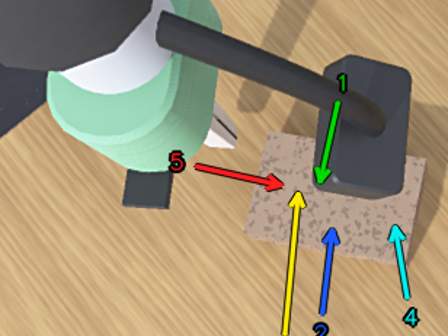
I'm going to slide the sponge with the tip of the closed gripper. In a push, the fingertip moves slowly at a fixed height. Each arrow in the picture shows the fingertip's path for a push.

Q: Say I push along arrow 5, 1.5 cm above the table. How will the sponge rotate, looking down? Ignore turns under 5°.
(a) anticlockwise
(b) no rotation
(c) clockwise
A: b

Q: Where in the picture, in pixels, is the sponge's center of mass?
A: [338, 199]

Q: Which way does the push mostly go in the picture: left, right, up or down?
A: right

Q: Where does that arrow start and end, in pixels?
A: From [196, 166] to [280, 185]
